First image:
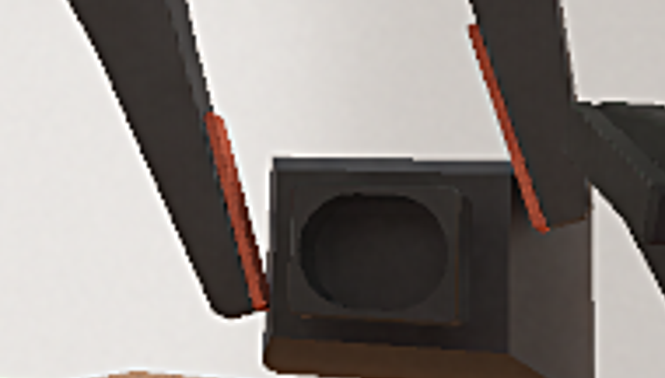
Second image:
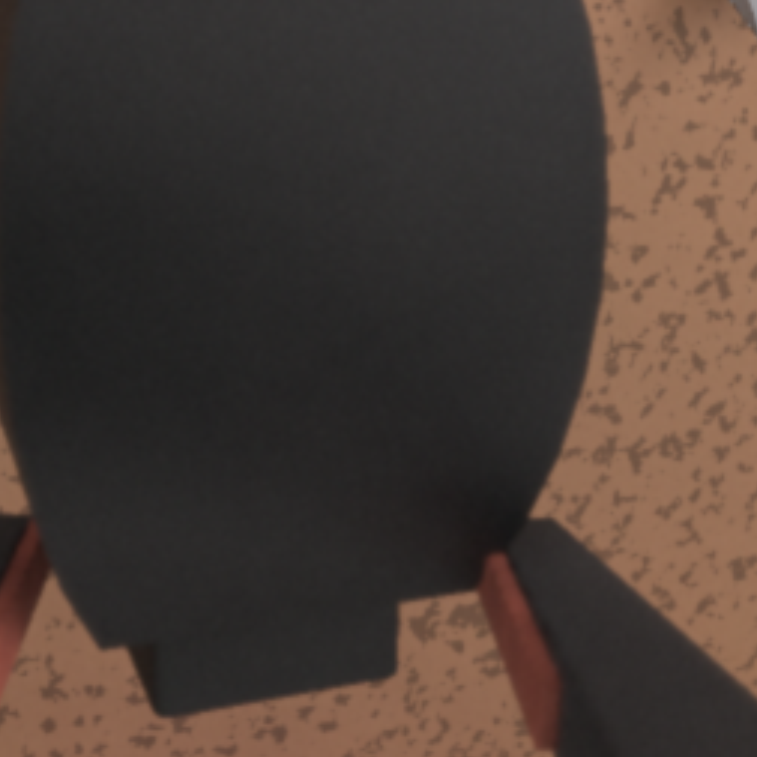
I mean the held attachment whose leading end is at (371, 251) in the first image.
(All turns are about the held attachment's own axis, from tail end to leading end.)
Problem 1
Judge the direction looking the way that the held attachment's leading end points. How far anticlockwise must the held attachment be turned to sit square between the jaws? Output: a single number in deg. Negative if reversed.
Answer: -18
